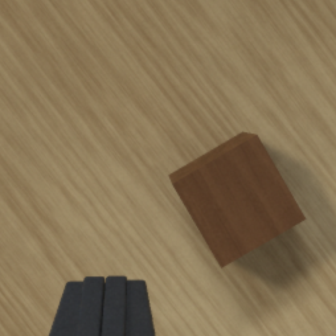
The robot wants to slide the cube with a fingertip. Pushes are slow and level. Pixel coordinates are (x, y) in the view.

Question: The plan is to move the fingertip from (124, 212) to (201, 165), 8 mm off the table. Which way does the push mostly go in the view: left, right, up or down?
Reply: right

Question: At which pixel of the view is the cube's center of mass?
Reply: (232, 195)

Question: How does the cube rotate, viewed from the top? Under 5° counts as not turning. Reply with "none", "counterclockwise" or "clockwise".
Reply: clockwise
